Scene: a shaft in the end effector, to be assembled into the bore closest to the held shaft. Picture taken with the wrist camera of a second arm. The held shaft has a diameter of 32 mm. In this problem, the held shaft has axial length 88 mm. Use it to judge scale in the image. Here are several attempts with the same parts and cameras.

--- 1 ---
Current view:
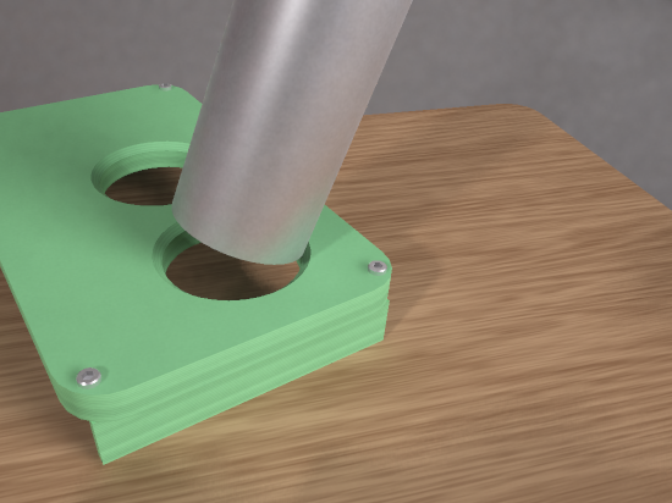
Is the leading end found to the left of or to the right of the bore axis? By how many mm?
Right, 1.9 mm
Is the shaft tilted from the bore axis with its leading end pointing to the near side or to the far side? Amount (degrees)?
Near side, 7 degrees
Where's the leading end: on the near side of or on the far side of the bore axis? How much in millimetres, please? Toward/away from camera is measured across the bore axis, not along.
Far side, 1.1 mm
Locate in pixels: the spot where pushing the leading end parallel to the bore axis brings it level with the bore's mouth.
(240, 246)
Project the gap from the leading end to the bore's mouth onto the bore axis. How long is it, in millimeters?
5.9 mm

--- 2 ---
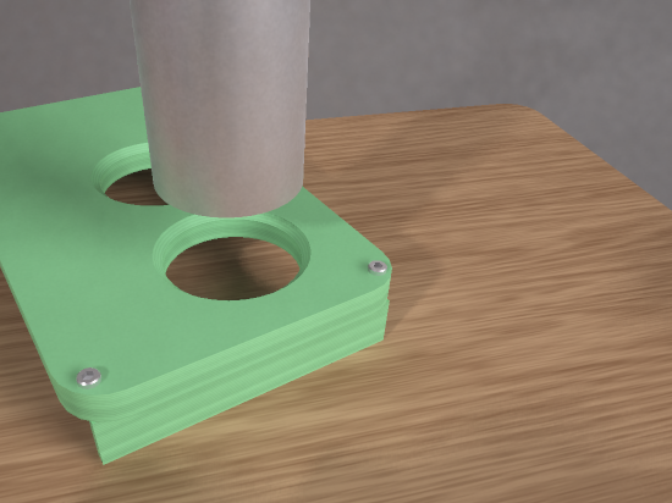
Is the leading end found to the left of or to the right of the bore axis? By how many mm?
0.0 mm
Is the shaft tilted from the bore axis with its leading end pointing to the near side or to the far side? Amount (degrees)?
0 degrees
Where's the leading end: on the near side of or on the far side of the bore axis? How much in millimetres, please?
0.0 mm
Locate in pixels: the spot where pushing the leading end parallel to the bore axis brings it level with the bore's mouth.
(232, 249)
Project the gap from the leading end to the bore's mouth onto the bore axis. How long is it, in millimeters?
19.1 mm

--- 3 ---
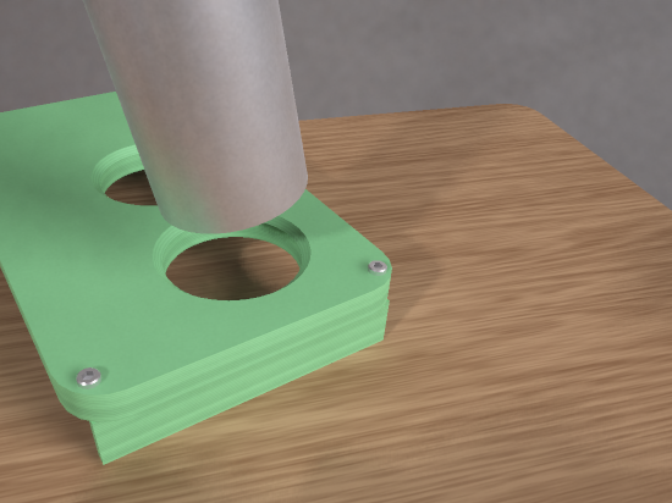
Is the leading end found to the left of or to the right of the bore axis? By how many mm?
Right, 0.7 mm
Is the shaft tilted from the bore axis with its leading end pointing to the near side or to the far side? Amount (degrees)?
Far side, 1 degree
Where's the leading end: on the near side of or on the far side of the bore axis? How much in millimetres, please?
Near side, 3.9 mm
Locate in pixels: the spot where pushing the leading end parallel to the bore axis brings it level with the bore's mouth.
(235, 259)
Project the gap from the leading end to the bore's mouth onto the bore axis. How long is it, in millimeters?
18.8 mm
